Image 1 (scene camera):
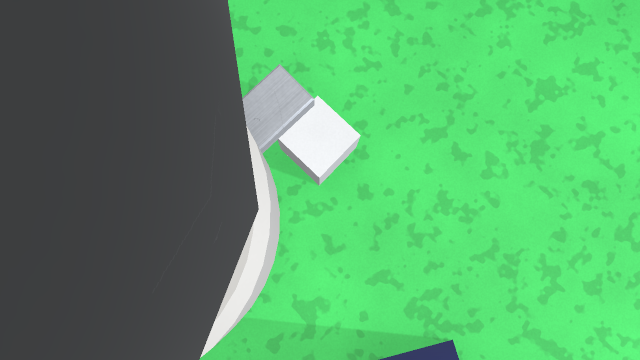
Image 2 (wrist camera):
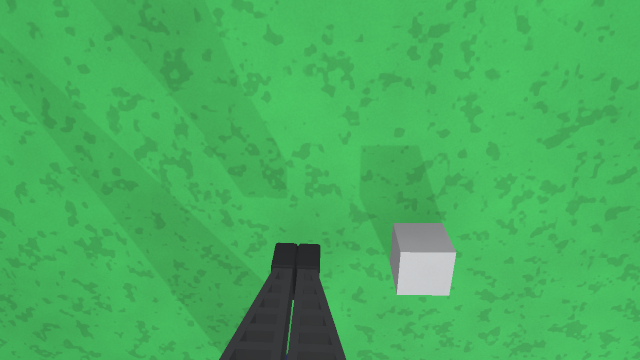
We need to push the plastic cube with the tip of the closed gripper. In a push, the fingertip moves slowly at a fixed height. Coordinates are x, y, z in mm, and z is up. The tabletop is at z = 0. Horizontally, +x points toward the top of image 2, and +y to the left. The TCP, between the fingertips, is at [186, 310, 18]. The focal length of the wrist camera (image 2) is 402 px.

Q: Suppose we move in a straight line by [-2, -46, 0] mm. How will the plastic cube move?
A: It slides along with almost no turn.

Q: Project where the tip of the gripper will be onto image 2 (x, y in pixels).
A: [404, 266]

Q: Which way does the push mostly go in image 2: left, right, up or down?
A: right

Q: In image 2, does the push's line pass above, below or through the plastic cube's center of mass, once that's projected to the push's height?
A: Through it

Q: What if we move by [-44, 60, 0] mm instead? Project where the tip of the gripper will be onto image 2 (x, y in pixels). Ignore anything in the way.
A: [176, 330]
